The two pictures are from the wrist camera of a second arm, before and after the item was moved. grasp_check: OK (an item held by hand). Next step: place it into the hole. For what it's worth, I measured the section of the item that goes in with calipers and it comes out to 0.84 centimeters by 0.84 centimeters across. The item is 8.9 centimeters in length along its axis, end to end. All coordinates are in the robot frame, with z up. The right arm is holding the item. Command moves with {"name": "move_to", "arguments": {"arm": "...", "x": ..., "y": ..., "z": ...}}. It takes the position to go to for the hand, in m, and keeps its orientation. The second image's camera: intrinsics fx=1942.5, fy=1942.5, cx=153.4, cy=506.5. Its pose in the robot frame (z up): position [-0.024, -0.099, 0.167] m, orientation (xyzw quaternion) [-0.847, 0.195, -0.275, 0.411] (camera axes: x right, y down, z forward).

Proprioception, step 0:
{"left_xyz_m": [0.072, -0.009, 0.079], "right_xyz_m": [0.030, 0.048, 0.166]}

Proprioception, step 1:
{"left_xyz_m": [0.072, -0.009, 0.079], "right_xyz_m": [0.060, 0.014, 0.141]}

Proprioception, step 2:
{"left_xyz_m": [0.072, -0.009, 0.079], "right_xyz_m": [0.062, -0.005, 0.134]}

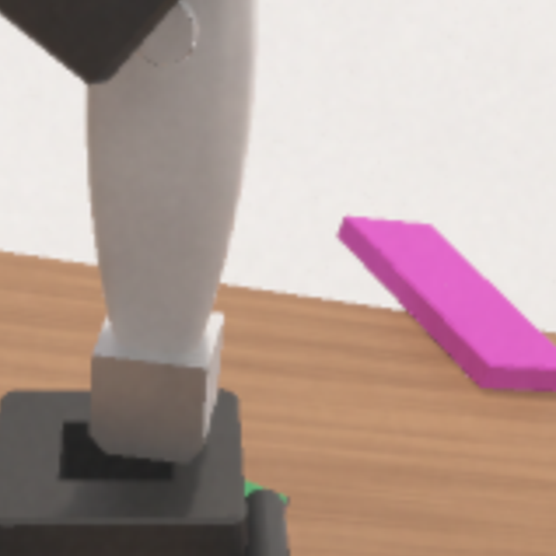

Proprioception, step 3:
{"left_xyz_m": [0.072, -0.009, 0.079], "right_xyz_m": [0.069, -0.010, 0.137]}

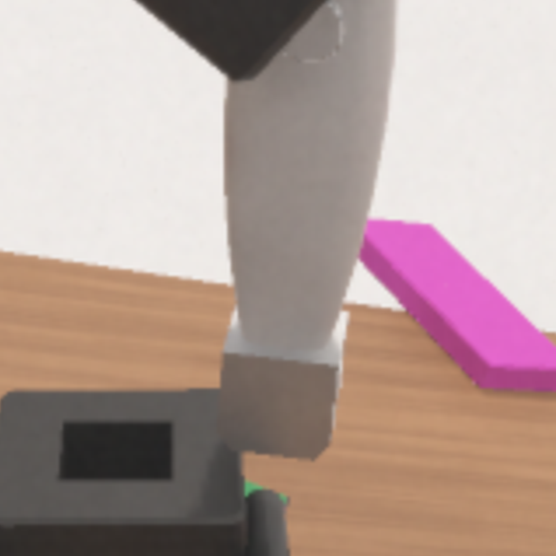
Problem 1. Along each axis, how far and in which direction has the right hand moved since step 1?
[0.009, -0.024, -0.004]
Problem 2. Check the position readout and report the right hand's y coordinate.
-0.010
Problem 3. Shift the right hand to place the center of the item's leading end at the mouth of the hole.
{"name": "move_to", "arguments": {"arm": "right", "x": 0.060, "y": -0.003, "z": 0.132}}
